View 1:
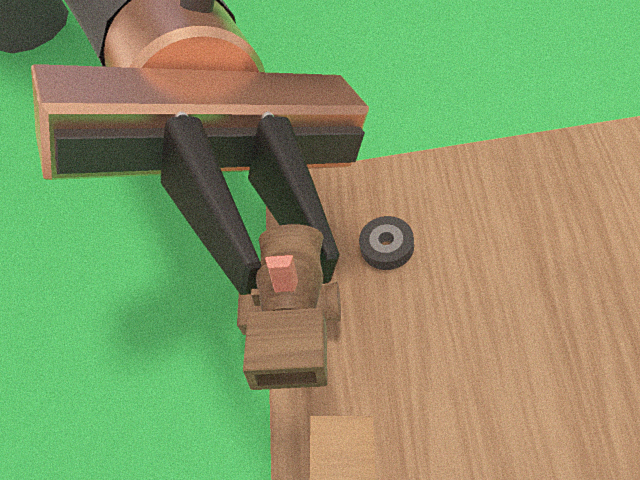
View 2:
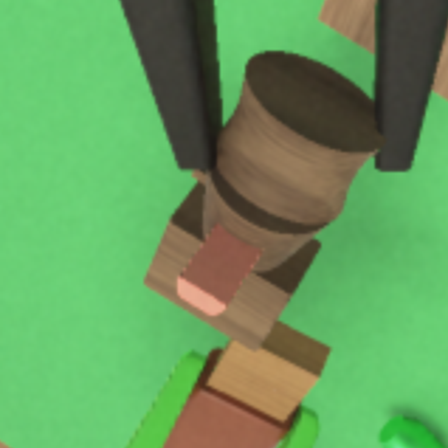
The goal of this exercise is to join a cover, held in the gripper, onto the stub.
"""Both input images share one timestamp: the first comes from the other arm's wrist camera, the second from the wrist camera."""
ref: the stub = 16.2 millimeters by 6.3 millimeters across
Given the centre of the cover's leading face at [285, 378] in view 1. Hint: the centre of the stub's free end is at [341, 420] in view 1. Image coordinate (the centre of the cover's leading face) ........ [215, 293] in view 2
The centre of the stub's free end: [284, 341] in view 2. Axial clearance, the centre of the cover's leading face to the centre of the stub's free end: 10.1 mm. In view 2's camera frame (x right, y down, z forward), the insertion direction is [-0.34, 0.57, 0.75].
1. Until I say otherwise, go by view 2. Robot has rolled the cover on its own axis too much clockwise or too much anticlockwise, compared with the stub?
clockwise

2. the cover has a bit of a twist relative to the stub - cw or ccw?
cw

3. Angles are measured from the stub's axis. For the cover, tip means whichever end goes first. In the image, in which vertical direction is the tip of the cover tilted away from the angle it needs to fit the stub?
Down

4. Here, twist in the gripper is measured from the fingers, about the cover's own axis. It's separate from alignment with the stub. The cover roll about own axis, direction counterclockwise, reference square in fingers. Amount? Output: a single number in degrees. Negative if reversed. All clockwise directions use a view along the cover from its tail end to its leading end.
-23

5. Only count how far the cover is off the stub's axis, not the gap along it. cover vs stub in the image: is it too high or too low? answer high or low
high

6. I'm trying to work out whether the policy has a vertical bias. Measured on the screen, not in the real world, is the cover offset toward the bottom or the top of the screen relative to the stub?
Top

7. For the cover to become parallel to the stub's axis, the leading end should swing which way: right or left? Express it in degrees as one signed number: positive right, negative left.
1
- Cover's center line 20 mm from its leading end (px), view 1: [288, 316]
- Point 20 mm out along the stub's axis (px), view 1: [340, 351]
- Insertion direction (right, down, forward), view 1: [0.00, 0.81, -0.58]
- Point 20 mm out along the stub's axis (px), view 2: [321, 290]
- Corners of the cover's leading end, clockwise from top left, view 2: [176, 235], [286, 302], [255, 354], [140, 284]
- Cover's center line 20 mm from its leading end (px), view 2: [250, 226]
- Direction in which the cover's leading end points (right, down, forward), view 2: [-0.36, 0.62, 0.70]
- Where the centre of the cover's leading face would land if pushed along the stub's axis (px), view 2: [200, 319]
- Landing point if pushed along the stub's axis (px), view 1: [284, 415]
